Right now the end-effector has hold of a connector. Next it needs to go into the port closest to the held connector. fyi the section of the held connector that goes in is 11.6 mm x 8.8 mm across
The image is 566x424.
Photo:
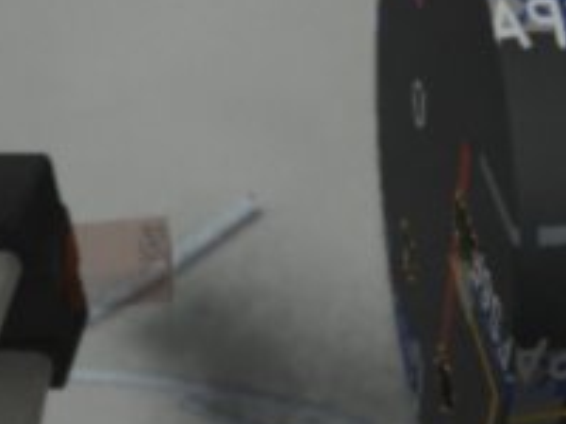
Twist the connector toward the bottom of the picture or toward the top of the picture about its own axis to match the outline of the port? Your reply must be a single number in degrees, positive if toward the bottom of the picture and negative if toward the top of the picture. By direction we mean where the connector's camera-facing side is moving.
0
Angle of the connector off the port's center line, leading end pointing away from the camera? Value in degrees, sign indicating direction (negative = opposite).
0
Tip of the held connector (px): (169, 257)
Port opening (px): (464, 232)
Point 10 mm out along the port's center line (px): (398, 237)
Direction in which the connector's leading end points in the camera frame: [0.99, -0.09, 0.09]
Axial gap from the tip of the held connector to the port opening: 43.7 mm
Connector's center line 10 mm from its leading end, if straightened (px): (102, 263)
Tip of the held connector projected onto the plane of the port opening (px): (464, 232)
